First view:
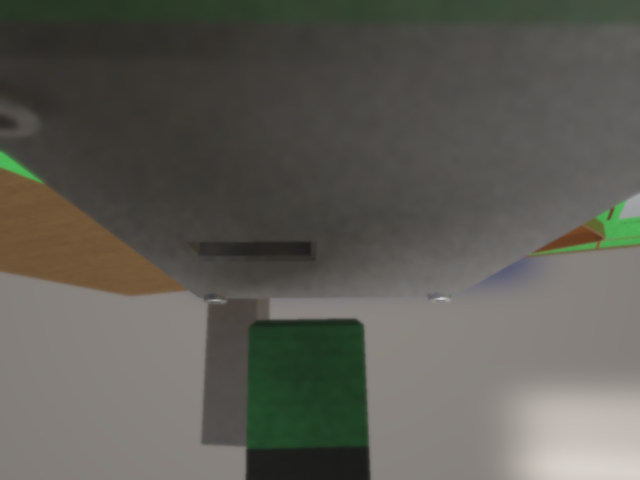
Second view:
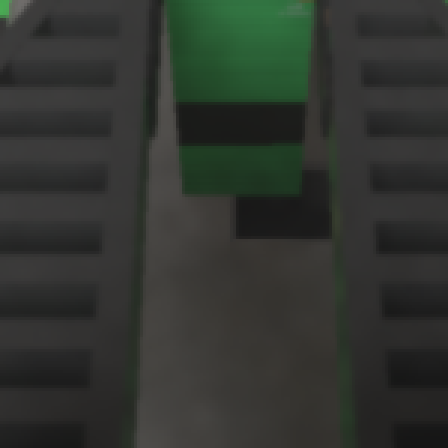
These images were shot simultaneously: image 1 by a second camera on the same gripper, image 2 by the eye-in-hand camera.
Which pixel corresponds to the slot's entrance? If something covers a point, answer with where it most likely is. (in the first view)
(251, 252)

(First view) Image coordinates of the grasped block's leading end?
(306, 321)

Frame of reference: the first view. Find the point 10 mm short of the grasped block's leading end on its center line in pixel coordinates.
(307, 399)

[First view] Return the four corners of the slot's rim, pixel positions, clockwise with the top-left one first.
(183, 243), (311, 242), (311, 260), (199, 260)

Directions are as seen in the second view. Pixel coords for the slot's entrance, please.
(298, 202)

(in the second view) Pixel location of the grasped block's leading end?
(241, 169)

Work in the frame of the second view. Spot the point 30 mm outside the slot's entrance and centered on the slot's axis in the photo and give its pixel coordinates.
(307, 97)

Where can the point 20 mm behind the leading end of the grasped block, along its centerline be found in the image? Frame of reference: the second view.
(240, 97)

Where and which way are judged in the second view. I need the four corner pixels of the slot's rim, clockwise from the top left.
(236, 167), (360, 168), (363, 237), (235, 237)

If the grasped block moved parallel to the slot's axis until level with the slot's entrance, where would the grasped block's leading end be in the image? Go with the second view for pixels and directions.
(241, 200)

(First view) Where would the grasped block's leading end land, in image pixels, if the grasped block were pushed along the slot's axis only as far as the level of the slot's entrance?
(306, 252)

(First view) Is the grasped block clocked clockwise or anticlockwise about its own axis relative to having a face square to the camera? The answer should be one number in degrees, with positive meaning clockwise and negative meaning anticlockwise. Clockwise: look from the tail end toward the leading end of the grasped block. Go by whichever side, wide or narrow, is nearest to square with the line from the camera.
0

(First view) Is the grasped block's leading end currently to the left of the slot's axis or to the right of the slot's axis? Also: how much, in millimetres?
7.6 mm right

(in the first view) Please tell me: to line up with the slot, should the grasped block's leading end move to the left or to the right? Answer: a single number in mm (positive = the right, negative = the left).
-7.6
